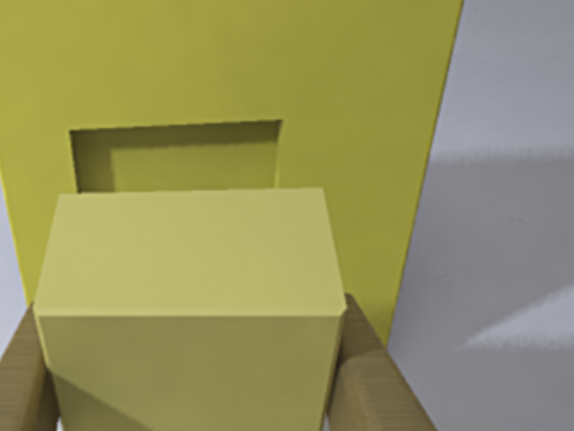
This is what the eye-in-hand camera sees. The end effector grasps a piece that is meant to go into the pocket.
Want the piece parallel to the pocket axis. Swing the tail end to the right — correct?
yes
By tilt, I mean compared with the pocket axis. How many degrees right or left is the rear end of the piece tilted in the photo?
2° left.
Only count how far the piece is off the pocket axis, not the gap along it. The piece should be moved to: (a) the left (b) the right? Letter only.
a
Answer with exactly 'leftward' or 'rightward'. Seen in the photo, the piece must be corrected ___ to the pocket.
leftward
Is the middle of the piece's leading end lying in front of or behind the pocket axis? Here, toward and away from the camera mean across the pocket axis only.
in front
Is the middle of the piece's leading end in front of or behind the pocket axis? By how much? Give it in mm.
in front, 8 mm
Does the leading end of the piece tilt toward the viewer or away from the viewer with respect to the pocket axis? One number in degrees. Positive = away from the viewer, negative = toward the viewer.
-5
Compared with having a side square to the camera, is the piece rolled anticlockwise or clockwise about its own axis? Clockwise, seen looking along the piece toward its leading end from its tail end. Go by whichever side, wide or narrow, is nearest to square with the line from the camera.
anticlockwise
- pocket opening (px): (177, 214)
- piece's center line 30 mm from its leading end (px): (188, 397)
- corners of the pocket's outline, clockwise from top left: (68, 129), (283, 119), (270, 288), (90, 292)
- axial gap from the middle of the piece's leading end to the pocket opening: 39 mm
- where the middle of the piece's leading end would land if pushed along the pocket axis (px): (187, 186)
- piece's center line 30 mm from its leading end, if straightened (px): (193, 388)
